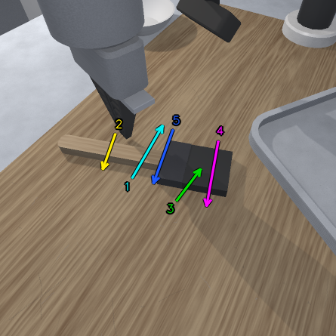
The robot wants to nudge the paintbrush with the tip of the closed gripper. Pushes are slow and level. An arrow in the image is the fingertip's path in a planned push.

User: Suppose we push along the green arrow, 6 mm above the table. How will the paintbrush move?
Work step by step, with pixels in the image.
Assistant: The push goes from [176, 200] to [200, 169].
In the image, it goes mostly up.
The center of mass is at [161, 161].
The push's line passes right of the center of mass.
Pushing up, right of the center of mass, turns it counterclockwise.
Answer: It slides, and turns counterclockwise by about 15° (seen from above).
